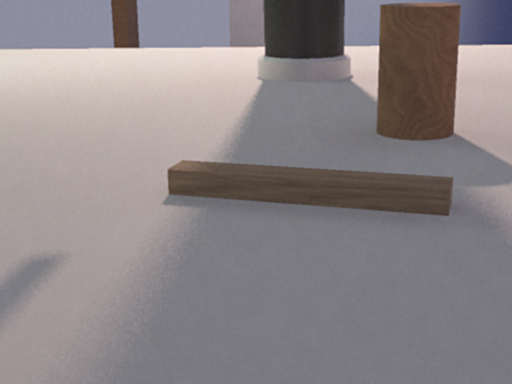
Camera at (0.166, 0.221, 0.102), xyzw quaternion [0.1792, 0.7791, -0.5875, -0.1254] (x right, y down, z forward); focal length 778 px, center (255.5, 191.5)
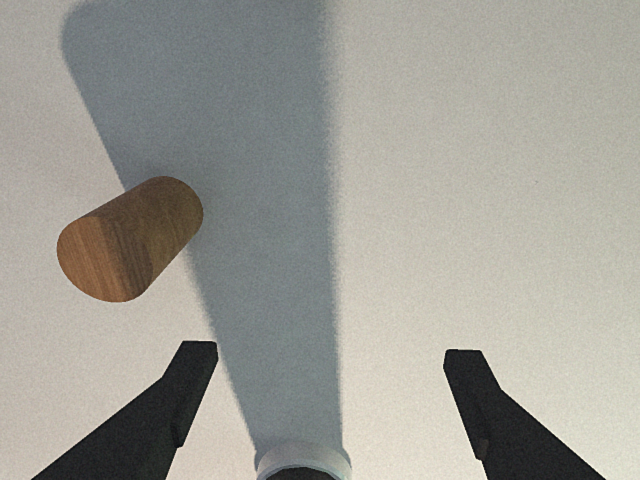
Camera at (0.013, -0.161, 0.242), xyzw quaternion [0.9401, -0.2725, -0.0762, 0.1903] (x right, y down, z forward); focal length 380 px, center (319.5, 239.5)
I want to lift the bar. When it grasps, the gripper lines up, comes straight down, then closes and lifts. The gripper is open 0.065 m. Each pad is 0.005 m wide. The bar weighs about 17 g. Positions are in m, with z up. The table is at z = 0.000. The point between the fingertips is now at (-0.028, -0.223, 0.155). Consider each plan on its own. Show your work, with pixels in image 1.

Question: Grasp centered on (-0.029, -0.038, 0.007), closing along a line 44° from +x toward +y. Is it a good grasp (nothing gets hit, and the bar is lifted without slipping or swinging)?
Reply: Open fingertips: (398, 218) and (426, 177)
Their height above the table: 0.007 m
Way in: clear.
The fingers overlap it by 0.005 m from their tips.
Width at the pads: 0.017 m
Once gripped, the pads press on it head-on.
Weight: about 17 g
Center of mass: (306, 186), 0.049 m horizontally from the middle of where it's gripped
The pads can hold that.
Answer: Yes

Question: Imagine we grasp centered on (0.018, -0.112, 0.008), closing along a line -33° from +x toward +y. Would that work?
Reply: Open fingertips: (174, 168) and (307, 170)
Their height above the table: 0.008 m
Way in: clear.
The fingers overlap it by 0.005 m from their tips.
They only catch its edge, so the first finger pushes it aside.
Answer: No.
